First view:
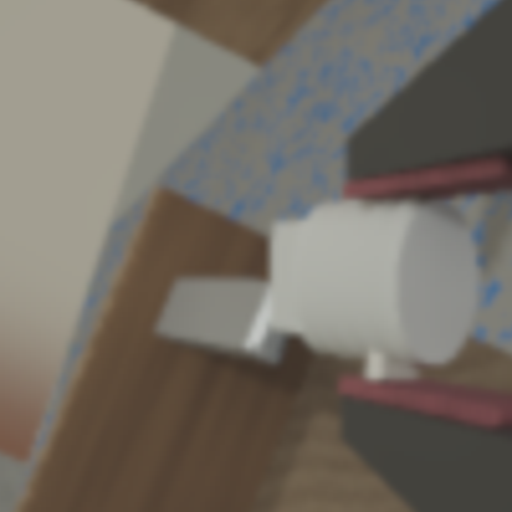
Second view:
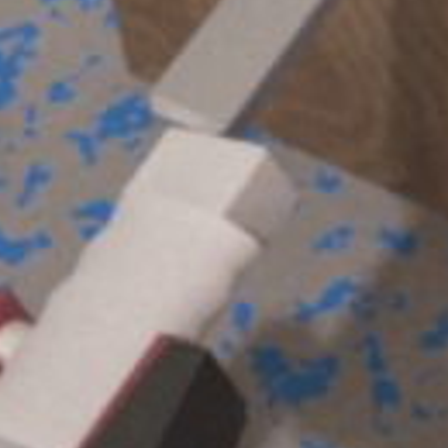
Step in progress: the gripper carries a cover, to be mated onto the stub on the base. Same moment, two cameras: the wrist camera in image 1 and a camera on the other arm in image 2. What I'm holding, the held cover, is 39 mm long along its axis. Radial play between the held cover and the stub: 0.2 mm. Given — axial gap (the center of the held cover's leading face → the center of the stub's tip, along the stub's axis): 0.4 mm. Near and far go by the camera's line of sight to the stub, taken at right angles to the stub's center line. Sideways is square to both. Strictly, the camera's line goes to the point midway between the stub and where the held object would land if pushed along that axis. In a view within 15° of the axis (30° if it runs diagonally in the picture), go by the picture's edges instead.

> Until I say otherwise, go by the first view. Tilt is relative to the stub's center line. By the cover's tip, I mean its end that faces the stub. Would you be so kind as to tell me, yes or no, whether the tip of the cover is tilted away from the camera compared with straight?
No

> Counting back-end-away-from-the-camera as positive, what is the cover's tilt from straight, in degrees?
2 degrees

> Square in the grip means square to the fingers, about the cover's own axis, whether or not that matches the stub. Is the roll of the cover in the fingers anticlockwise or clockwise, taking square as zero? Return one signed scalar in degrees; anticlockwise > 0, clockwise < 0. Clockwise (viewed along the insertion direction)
0

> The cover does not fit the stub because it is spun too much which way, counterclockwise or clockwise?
counterclockwise

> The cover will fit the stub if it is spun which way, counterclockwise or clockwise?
clockwise

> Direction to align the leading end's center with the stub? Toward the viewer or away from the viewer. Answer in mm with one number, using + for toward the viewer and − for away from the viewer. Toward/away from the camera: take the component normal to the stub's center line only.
3.1

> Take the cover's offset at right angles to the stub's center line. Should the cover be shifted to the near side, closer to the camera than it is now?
Yes
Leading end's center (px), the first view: (302, 277)
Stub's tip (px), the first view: (278, 322)
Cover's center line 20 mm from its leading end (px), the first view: (365, 279)
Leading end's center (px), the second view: (235, 161)
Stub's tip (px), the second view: (183, 131)
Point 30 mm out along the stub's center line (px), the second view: (19, 349)
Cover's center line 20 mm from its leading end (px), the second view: (134, 308)
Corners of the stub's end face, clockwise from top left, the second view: (146, 105), (216, 137), (220, 156), (151, 124)
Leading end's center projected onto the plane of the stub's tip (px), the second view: (237, 158)
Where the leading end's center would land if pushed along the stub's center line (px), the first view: (301, 277)

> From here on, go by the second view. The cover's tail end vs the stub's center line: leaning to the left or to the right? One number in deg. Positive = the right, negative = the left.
1

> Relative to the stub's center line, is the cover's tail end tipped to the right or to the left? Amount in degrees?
Right, 1°
